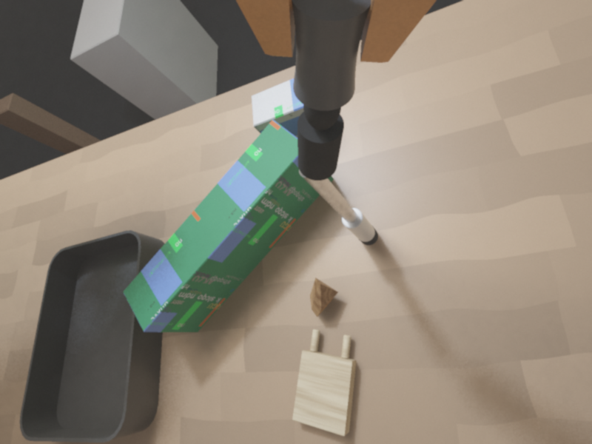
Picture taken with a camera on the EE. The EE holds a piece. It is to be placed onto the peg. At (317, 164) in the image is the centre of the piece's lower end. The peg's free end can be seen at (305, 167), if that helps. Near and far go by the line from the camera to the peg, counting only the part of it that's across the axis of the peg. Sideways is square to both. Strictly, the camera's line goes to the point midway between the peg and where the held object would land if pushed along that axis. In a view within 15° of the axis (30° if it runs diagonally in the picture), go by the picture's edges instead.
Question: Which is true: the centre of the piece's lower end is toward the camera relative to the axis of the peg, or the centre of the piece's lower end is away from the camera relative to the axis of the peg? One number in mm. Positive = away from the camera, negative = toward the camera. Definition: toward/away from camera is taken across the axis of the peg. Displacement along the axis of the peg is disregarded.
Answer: -7.2

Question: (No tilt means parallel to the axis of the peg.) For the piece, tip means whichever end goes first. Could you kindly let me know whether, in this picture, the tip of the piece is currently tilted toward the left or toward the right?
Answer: The tip is tilted toward the left.
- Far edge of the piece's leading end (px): (306, 150)
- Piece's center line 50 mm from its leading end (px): (326, 50)
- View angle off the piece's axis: 33°
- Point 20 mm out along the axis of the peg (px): (283, 143)
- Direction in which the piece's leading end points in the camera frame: [0.00, 0.42, 0.91]
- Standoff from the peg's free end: 6.7 mm
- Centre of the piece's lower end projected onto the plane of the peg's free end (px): (323, 171)
